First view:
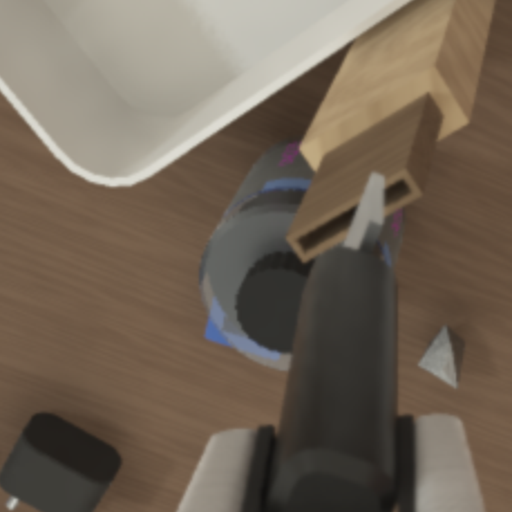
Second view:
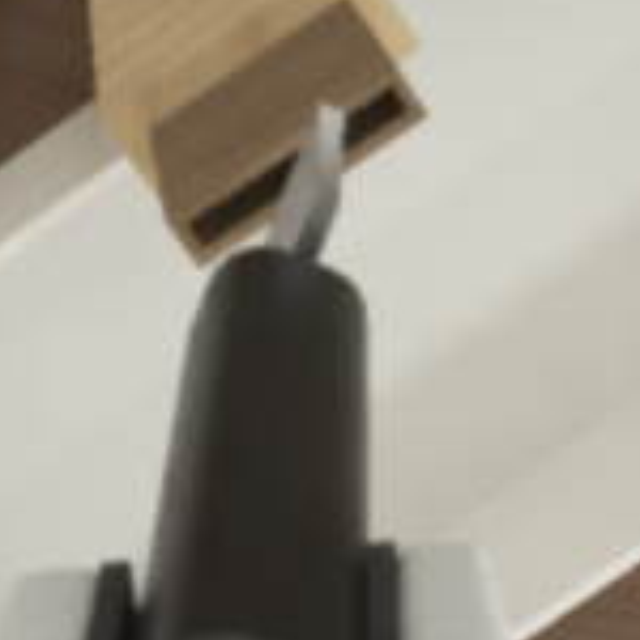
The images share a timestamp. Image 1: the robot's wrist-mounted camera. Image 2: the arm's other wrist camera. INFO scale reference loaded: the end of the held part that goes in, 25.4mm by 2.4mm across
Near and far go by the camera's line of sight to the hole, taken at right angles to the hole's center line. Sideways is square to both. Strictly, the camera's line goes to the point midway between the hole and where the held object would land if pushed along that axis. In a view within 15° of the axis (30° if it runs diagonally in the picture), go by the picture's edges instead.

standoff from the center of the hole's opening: 5.7 mm
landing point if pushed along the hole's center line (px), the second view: (283, 183)
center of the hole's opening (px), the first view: (353, 216)
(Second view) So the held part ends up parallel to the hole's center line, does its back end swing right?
yes
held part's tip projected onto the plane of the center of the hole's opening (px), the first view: (360, 209)
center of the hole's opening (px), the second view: (297, 168)
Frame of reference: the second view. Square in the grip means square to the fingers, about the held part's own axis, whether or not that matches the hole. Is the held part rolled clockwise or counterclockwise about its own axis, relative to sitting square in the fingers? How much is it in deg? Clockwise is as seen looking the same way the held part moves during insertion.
clockwise, 26°
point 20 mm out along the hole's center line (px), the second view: (316, 214)
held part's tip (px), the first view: (355, 221)
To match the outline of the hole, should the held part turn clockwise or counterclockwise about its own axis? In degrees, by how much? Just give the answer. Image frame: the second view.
clockwise, 35°
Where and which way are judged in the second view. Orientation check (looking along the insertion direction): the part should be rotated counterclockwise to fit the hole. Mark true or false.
False
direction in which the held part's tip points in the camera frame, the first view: [-0.05, -0.49, 0.87]
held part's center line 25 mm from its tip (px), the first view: (351, 266)
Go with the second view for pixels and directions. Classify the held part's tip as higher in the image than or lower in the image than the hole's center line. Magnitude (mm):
lower, 1.5 mm
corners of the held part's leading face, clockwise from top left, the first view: (367, 184), (372, 186), (344, 257), (339, 255)
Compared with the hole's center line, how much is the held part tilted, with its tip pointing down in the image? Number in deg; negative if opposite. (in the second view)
-5
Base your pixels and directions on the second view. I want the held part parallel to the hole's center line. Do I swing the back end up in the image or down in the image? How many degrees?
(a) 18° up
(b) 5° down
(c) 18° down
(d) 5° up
d
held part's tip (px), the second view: (288, 195)
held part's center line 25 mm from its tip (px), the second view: (281, 282)
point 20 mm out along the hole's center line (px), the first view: (337, 259)
